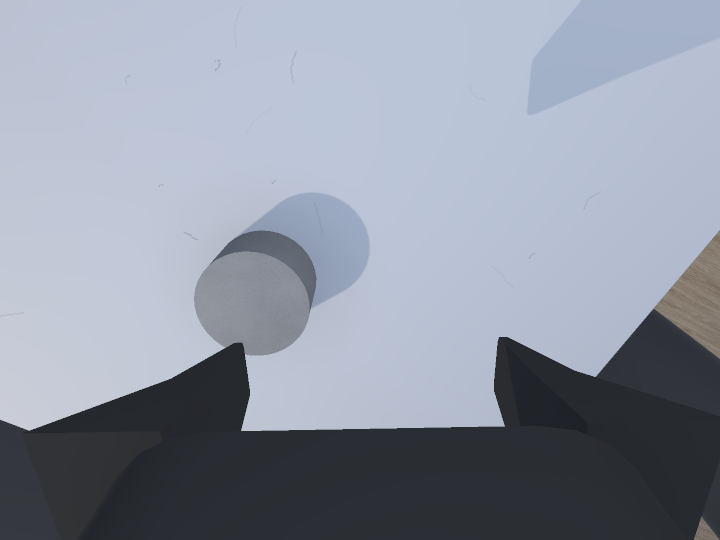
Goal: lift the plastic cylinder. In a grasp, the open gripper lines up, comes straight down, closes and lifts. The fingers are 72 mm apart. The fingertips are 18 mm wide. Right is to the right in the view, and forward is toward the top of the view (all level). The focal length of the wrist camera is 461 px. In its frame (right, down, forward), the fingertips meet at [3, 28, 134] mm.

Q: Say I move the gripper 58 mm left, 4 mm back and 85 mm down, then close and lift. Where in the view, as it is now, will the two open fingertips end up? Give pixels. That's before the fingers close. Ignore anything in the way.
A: [167, 272] and [321, 268]

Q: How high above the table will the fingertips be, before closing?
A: 23 mm

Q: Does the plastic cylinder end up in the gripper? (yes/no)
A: yes
